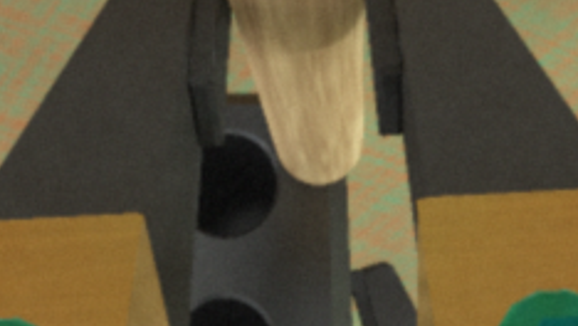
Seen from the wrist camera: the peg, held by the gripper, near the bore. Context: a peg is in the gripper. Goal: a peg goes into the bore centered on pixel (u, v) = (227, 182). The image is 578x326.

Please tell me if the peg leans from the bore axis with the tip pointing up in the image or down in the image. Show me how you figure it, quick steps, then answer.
Tip at [319, 140]
30 mm back along its center line: [308, 67]
If it were straight, that would be at [314, 57]
The difference has a component of 10.4 px down in the image
At about 9.54 px/mm, that's 10.4 / 9.54 = 1.1 mm
Its rear end leans asin(1.1 / 30) = 2° that way, so its tip points up in the image
So: up
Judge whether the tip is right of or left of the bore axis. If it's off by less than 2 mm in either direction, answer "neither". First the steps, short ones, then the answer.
Tip at [319, 140], bore at [227, 182]
Gap along the axis ≈ 1.7 mm
Pushed straight in, it lands at [319, 143]
Its miss has a component of 92.0 px right
Scale that way ≈ 7.8 px/mm
Offset = 92.0 / 7.8 = 11.8 mm
So: right
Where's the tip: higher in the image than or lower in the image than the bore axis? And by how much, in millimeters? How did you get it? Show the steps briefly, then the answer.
Tip at [319, 140], bore at [227, 182]
Gap along the axis ≈ 1.7 mm
Pushed straight in, it lands at [319, 143]
Its miss has a component of 37.7 px up in the image
Scale that way ≈ 7.96 px/mm
Offset = 37.7 / 7.96 = 4.7 mm
So: higher, 4.7 mm
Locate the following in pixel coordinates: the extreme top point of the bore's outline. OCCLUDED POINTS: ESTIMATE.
[228, 132]
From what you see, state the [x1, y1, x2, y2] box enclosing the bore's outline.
[177, 132, 276, 234]
